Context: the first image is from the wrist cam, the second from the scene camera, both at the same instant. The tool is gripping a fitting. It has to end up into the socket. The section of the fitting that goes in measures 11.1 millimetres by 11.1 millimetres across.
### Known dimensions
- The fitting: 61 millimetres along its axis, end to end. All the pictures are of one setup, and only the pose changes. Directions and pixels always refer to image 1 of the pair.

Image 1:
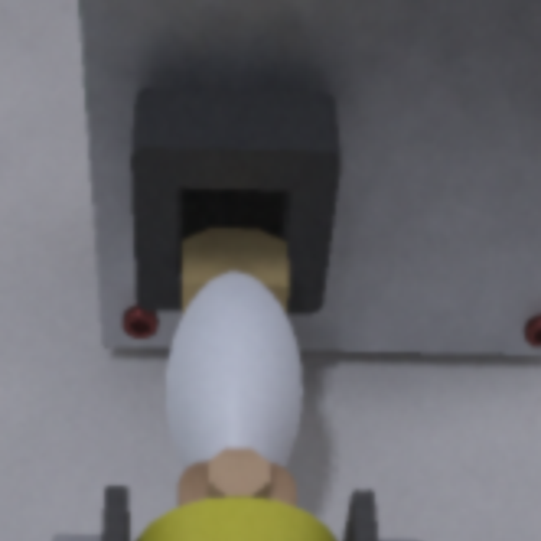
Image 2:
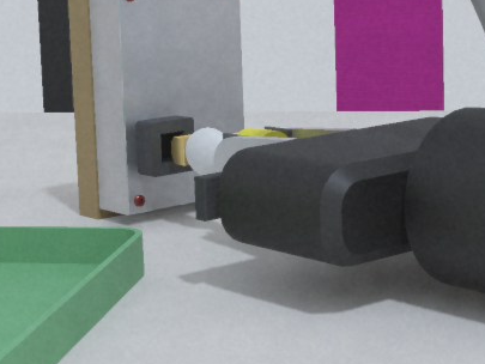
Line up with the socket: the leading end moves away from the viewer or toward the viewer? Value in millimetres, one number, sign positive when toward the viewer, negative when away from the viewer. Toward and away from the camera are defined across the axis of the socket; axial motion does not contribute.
0

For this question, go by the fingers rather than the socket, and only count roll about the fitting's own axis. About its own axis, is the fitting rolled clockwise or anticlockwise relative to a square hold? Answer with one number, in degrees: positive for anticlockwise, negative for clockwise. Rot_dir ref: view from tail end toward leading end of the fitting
0.0
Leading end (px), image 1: (232, 248)
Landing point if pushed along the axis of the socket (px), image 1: (232, 236)

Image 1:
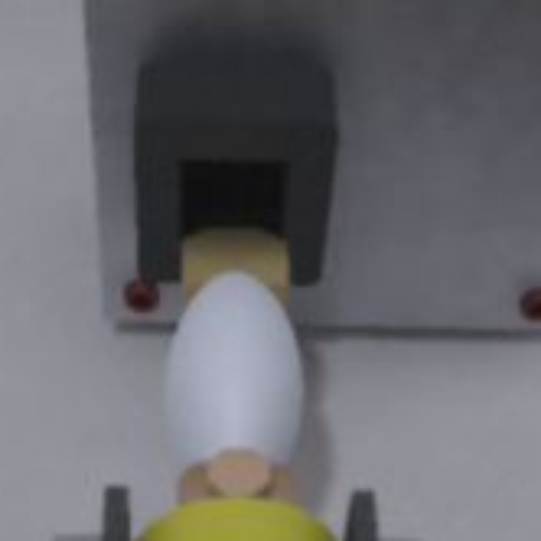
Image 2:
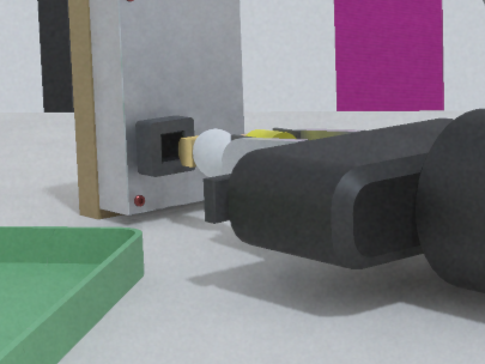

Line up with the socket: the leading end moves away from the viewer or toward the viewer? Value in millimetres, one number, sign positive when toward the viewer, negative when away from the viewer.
0

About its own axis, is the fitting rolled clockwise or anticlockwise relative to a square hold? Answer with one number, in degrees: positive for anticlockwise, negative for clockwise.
0.0
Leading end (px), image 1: (233, 247)
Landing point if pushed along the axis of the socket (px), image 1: (232, 207)
